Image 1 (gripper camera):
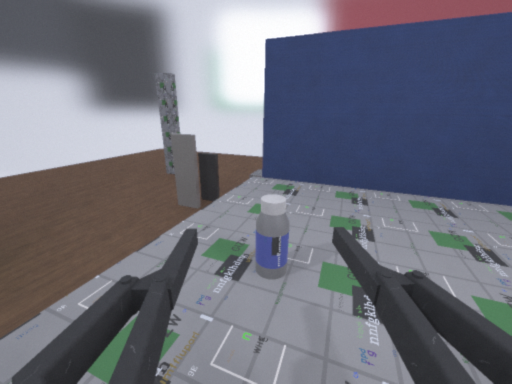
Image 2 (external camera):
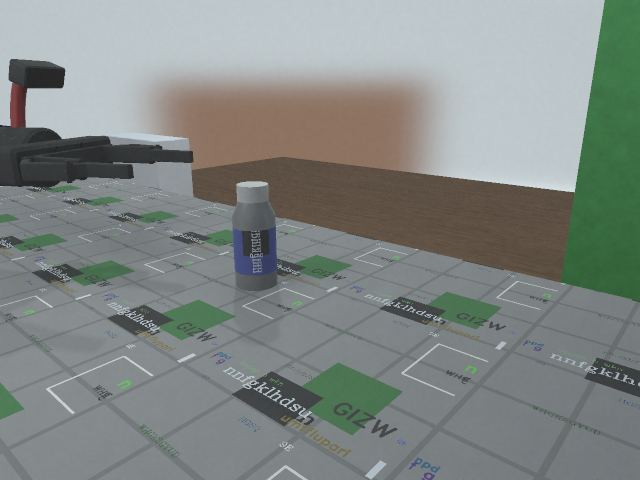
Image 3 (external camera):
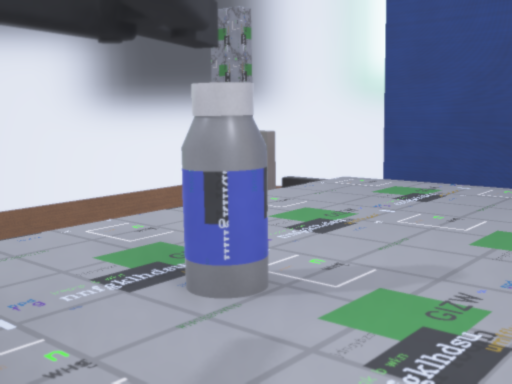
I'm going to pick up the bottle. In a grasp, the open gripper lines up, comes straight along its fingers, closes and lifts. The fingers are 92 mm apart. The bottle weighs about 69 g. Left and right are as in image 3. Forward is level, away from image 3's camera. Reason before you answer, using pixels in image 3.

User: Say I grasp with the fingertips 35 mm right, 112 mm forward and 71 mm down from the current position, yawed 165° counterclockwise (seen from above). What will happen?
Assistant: Open fingertips: (138, 199) and (286, 213)
Their height above the table: 35 mm
Way in: clear.
The fingers overlap it by 8 mm from their tips.
They only catch its edge, so the first finger pushes it aside.
Answer: A finger catches its edge, and pushes it aside.
